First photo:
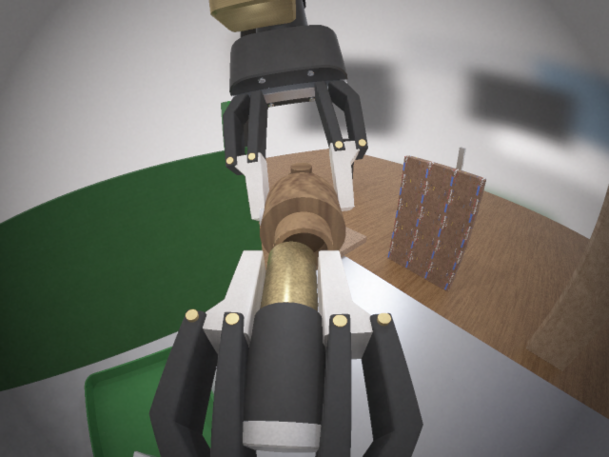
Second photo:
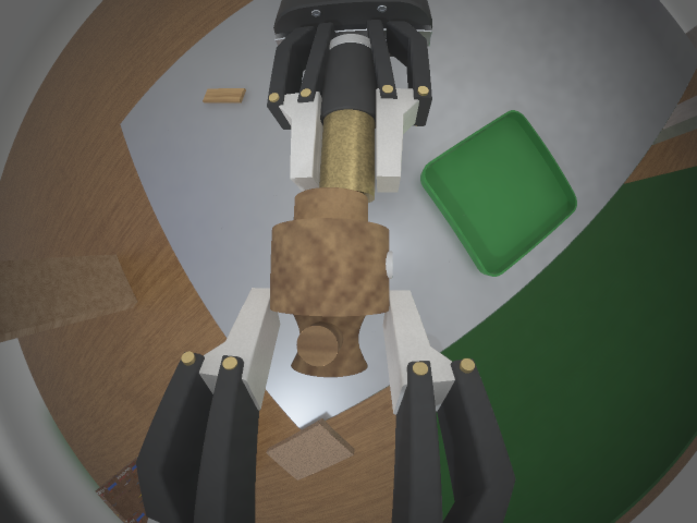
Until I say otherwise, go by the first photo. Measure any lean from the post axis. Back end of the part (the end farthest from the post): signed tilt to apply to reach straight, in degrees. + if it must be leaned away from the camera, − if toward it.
2°
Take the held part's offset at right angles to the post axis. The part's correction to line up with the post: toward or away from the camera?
Away
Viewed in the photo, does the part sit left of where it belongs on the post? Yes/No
No
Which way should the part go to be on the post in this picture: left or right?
left
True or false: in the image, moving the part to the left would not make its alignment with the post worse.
True
